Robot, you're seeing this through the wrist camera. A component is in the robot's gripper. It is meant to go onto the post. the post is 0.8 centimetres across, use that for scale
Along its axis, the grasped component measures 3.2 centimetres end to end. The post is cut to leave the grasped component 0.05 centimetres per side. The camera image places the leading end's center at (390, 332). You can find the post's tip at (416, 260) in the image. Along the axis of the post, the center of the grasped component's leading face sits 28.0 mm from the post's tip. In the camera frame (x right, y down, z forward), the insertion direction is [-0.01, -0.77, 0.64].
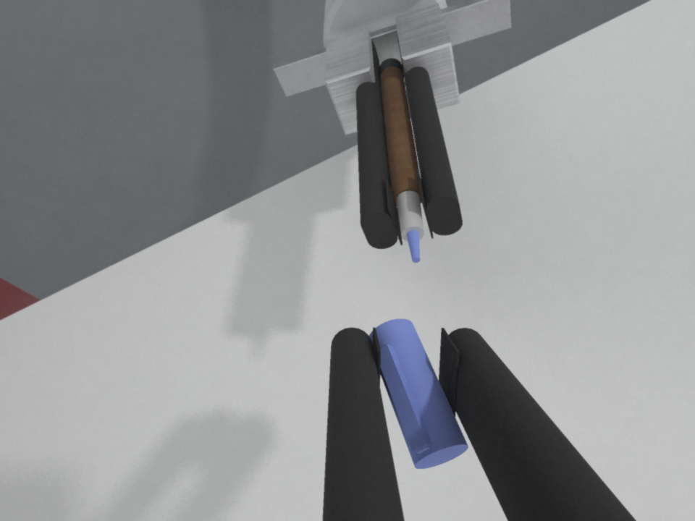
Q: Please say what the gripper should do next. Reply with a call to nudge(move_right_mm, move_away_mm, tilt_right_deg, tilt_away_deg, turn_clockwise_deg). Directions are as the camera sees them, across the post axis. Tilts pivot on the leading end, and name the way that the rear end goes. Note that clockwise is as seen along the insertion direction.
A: nudge(9.2, 6.1, -16, -3, 0)
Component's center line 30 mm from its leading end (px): (437, 446)
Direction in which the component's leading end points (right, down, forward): [-0.29, -0.74, 0.61]
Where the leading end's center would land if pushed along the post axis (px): (384, 250)
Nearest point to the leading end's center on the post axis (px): (426, 340)
